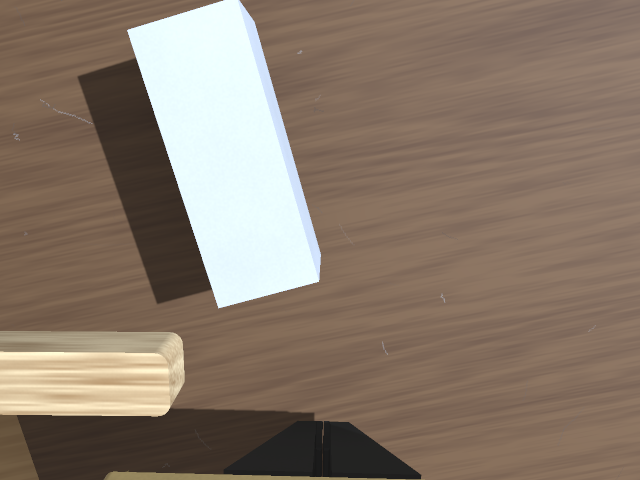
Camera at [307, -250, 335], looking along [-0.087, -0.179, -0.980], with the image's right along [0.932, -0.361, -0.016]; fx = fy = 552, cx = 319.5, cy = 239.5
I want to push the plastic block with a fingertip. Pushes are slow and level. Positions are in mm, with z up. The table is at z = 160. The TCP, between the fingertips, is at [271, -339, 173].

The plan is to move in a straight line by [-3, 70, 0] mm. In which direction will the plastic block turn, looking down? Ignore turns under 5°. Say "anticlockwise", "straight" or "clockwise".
clockwise
